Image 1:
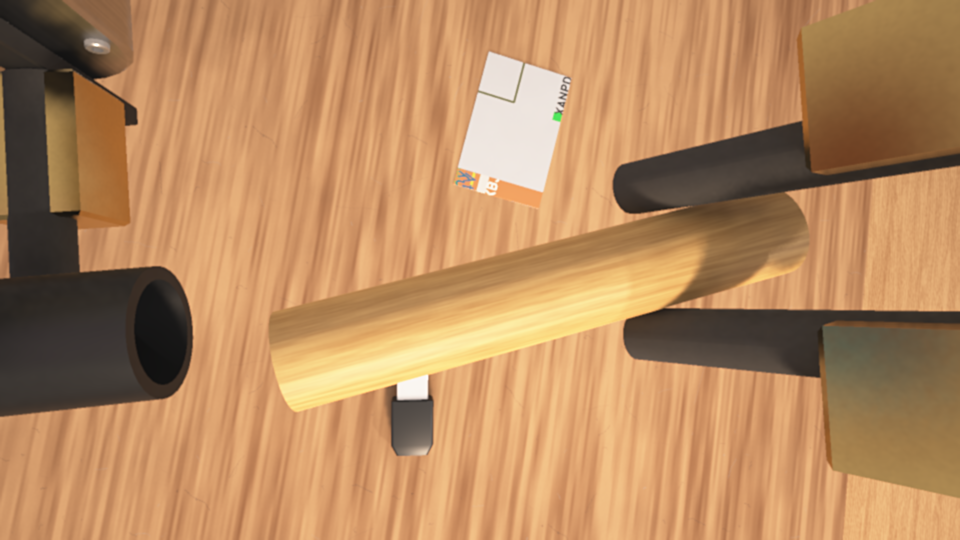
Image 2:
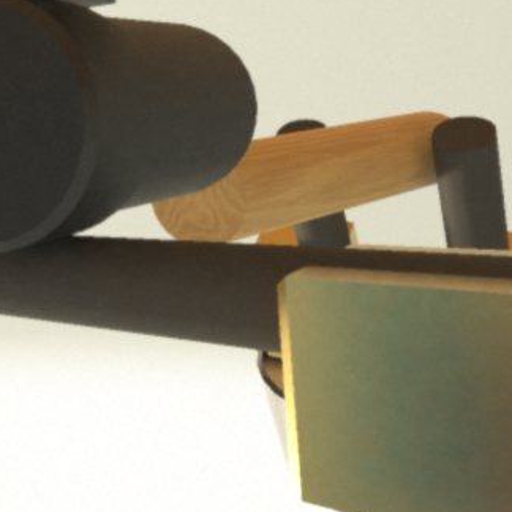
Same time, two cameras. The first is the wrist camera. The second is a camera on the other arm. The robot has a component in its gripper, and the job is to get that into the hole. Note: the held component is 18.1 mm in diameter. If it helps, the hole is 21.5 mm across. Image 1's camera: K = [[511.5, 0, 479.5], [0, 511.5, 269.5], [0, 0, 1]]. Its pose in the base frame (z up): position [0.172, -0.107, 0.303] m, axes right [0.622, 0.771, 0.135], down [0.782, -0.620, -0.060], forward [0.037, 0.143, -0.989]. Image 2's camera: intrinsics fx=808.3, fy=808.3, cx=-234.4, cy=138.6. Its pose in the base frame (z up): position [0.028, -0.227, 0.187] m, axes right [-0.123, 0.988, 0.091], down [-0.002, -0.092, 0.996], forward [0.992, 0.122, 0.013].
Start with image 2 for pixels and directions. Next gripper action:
Tilt the component's back end 9° to the far side, pivoting on its tip. Shift the component 15.7 mm toward the top of the picture and 9.3 mm to the near side. Then guide it straight in.
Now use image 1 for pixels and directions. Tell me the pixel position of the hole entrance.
(163, 331)
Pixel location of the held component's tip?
(286, 360)
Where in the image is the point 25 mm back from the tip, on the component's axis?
(423, 324)
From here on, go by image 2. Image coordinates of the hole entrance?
(160, 110)
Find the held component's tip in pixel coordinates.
(195, 199)
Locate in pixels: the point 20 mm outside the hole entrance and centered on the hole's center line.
(212, 106)
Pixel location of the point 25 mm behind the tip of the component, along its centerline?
(267, 183)
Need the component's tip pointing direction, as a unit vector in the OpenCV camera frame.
[-0.85, 0.09, -0.52]
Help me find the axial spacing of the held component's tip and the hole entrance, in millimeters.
28.1
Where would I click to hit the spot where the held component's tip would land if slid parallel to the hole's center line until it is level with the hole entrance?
(124, 216)
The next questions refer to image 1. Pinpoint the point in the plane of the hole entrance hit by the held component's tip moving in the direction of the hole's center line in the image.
(117, 378)
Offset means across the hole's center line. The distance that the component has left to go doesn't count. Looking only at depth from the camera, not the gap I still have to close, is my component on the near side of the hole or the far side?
It's on the near side.
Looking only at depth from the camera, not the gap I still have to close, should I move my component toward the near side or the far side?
Toward the far side.
